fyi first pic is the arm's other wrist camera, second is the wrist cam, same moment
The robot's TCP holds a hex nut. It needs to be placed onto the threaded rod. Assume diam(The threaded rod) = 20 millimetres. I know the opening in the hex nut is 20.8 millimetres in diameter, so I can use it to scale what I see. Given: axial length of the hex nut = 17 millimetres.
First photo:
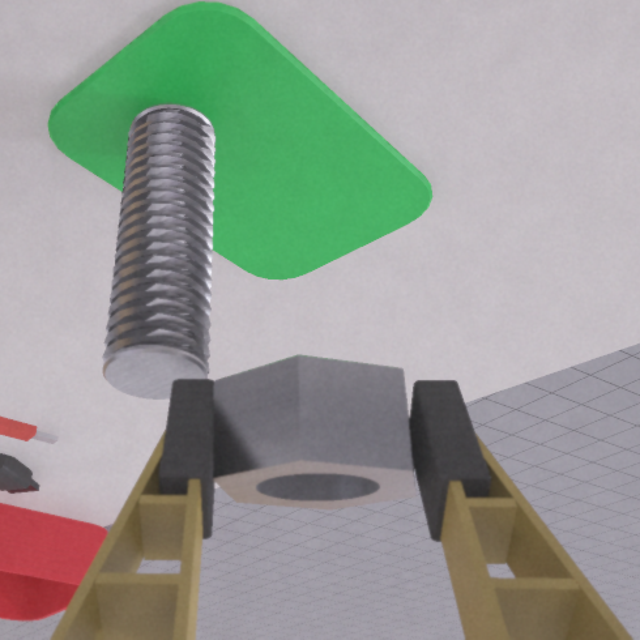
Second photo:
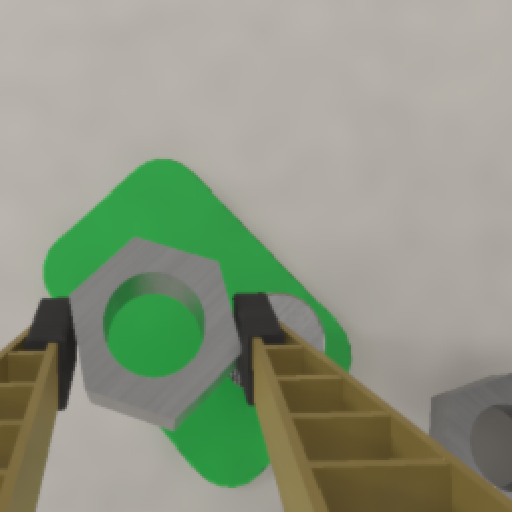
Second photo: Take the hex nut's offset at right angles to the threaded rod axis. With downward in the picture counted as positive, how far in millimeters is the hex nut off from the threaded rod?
+1.1 mm
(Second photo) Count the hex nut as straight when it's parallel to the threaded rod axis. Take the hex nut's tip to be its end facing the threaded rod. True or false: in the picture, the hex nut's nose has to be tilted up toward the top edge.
True
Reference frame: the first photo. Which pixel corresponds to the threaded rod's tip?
(155, 377)
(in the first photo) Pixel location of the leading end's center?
(313, 391)
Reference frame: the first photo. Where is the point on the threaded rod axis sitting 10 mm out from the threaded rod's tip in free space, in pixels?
(151, 428)
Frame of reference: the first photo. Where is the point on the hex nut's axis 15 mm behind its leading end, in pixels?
(316, 476)
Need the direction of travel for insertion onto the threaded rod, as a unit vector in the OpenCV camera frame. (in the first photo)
[0.01, -0.81, 0.58]
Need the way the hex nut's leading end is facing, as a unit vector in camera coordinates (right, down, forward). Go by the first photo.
[0.02, -0.88, 0.47]
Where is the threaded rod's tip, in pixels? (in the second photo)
(282, 337)
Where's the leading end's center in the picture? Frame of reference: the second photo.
(154, 341)
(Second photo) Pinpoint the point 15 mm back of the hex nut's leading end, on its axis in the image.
(153, 325)
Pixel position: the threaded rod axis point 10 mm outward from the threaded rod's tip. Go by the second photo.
(288, 333)
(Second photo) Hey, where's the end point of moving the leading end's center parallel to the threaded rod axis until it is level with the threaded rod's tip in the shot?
(154, 342)
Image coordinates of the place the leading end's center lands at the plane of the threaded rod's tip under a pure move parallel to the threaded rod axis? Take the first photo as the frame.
(313, 375)
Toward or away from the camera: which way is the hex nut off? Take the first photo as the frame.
Toward the camera
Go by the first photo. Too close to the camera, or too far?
Too close.
